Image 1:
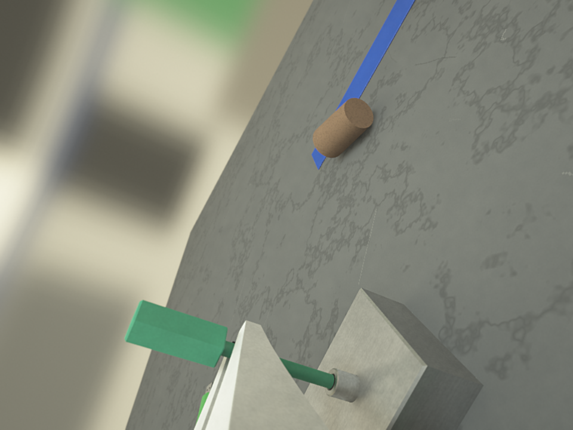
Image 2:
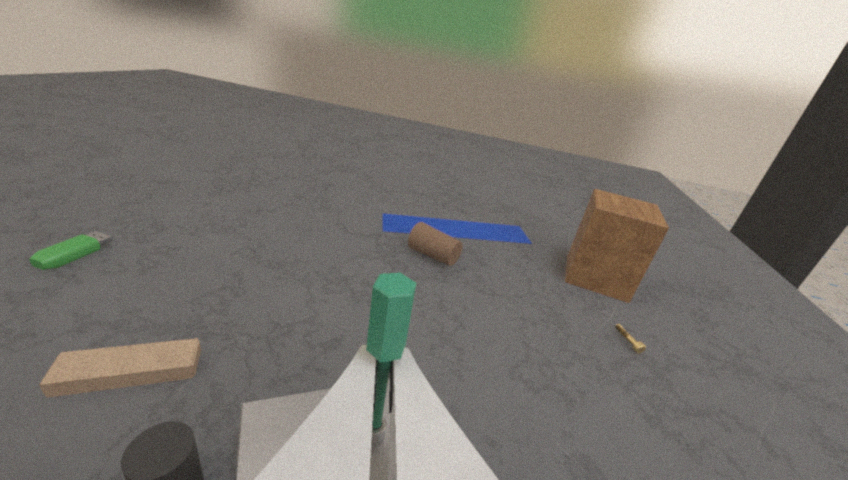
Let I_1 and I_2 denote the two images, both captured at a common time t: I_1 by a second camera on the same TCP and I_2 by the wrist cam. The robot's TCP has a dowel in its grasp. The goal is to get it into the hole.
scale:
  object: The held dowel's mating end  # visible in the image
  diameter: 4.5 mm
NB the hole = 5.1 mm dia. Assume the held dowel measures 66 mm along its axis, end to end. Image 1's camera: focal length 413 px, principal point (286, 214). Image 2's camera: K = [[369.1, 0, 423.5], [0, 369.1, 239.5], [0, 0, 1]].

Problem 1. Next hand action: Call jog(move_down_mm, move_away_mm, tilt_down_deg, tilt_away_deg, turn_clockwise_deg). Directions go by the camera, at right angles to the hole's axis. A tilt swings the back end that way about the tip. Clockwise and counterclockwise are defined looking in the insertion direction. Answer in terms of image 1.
jog(0.0, 0.1, 0, 0, 0)
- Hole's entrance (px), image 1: (330, 381)
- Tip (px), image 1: (330, 381)
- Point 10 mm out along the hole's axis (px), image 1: (304, 373)
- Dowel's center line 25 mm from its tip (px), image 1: (261, 359)
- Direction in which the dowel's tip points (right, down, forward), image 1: [0.89, 0.38, 0.27]
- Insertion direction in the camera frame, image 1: [0.89, 0.38, 0.27]
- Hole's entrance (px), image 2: (375, 423)
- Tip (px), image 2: (375, 422)
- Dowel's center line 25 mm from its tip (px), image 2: (382, 377)
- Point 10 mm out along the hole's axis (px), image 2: (377, 405)
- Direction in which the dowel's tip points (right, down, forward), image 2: [-0.15, 0.87, 0.47]
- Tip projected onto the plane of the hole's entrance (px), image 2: (375, 423)
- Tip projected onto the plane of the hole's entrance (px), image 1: (330, 381)
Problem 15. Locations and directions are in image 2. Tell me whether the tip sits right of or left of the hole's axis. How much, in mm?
0.1 mm right
